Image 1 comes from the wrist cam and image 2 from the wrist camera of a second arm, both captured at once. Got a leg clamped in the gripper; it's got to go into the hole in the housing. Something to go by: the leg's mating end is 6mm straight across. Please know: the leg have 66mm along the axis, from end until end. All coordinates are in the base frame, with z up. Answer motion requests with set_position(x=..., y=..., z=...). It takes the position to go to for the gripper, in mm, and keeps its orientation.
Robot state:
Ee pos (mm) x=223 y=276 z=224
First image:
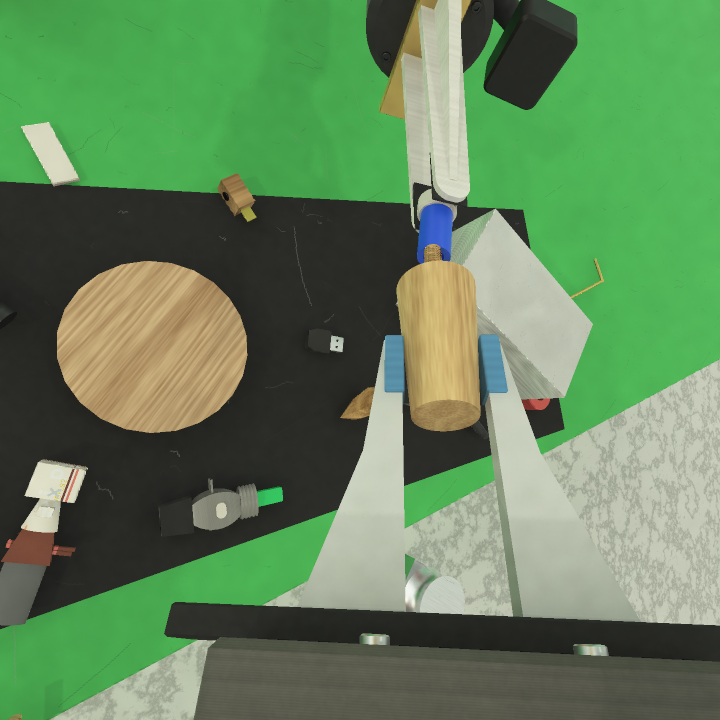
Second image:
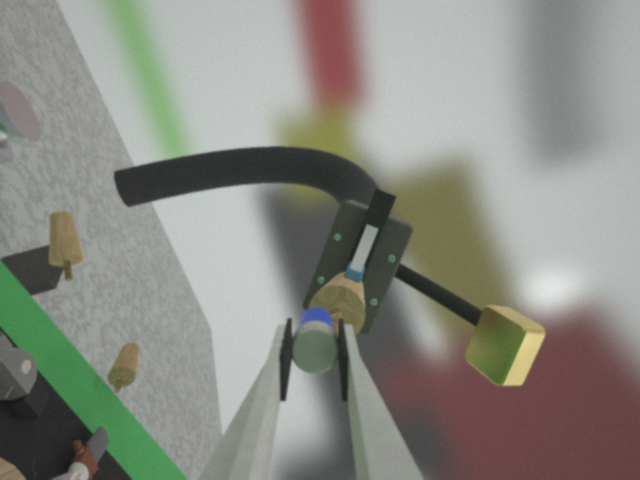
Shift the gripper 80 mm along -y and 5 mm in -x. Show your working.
Now at x=223 y=276 z=224
Move by x=-5 y=-80 z=0
x: 223 - 5 = 218
y: 276 - 80 = 196
z: 224 + 0 = 224
=> set_position(x=218, y=196, z=224)
